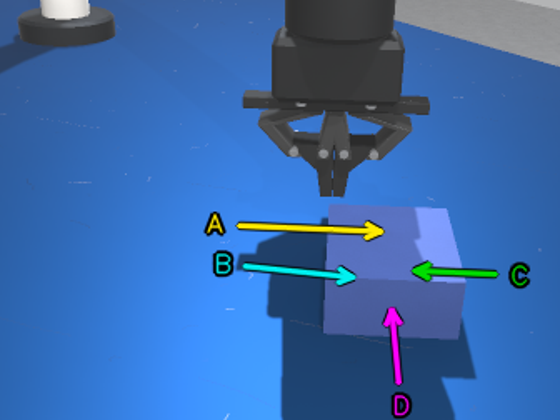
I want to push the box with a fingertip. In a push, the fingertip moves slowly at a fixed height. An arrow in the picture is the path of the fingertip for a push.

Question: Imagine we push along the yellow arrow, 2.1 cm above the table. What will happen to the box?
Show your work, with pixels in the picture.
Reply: The push goes from [239, 225] to [380, 231].
In the picture, it goes mostly right.
The center of mass is at [389, 266]. Projected to the push's height, it's at [390, 252].
The push's line passes above the center of mass.
Pushing right, above the center of mass, turns it clockwise.
Answer: It slides, and turns clockwise by about 25° (seen from above).
